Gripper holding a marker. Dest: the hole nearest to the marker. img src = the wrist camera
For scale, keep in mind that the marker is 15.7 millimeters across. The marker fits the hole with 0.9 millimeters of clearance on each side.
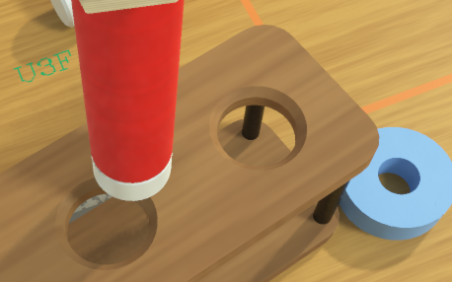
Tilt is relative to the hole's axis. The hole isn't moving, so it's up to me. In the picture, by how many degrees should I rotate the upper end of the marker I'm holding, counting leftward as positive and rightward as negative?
2.6°
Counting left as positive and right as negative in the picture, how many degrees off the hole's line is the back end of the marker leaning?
-2.6°
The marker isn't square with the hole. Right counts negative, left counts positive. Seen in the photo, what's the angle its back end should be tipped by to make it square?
2.6°
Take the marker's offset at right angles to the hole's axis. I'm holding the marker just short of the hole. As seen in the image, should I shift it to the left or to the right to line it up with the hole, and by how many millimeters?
To the left, 7.0 mm
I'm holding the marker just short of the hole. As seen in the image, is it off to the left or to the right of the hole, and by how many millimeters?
To the right, 7.0 mm
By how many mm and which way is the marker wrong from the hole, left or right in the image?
7.0 mm right
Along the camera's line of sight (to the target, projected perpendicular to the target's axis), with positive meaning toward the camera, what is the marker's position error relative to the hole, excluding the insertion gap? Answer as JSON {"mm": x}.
{"mm": -8.1}
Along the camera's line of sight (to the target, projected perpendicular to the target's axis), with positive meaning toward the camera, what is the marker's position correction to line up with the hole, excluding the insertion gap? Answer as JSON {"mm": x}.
{"mm": 8.1}
